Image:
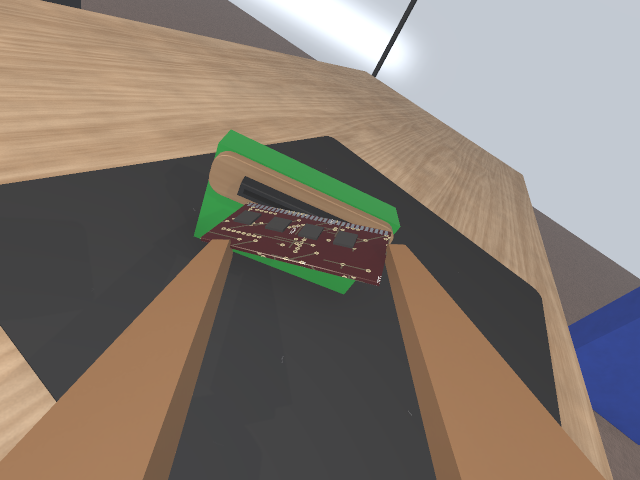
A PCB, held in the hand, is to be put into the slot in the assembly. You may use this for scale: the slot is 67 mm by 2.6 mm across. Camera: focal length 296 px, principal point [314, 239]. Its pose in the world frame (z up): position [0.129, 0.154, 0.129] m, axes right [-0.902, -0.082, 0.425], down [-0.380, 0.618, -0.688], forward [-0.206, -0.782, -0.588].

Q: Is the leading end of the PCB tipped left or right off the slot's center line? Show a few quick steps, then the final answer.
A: Leading end at [315, 217]
30 mm back along its center line: [289, 252]
If it were straight, that would be at [309, 264]
The difference has a component of 21.5 px left
At about 2.79 px/mm, that's 21.5 / 2.79 = 7.7 mm
Its rear end leans asin(7.7 / 30) = 15° that way, so its leading end points right
Final answer: right

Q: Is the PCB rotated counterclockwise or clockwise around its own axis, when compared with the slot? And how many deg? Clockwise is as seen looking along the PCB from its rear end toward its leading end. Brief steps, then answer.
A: Across its leading end, its midline runs from [250, 203] to [388, 232]
Matched to the slot, that would run from [254, 179] to [377, 256]
So it's rolled about 23° counterclockwise
Final answer: counterclockwise, 23 degrees

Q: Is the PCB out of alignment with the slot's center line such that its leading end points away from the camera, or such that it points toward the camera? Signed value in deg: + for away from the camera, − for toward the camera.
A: 6

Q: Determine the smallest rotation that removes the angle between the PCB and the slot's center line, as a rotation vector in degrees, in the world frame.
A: [-1, 0, 16]

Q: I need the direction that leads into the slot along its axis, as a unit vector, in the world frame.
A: [0.00, -1.00, 0.00]

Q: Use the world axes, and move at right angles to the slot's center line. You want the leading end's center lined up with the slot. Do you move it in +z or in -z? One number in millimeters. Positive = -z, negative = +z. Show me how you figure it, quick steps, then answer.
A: Move right ≈ -2.5 mm, along [-0.95, 0.00, 0.30]
Move away from the camera ≈ 8.4 mm, along [-0.30, 0.00, -0.95]
z: -2.5 × 0.3 + 8.4 × -0.95 = -8.7 mm
Final answer: 8.7

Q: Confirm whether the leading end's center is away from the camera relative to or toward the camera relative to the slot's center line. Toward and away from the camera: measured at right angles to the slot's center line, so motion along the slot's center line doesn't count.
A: toward

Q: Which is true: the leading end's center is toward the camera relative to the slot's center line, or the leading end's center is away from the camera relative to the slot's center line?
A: toward

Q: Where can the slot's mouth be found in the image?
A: [309, 219]

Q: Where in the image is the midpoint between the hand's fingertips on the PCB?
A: [309, 248]

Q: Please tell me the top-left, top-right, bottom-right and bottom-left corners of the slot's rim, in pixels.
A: [244, 189], [370, 244], [367, 247], [243, 193]

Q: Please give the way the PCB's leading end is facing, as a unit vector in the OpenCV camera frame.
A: [0.32, -0.47, 0.82]

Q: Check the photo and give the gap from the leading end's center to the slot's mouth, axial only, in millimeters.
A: 9.5 mm

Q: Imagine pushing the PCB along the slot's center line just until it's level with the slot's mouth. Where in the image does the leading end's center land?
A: [317, 206]

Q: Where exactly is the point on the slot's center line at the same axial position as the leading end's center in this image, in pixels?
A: [307, 231]
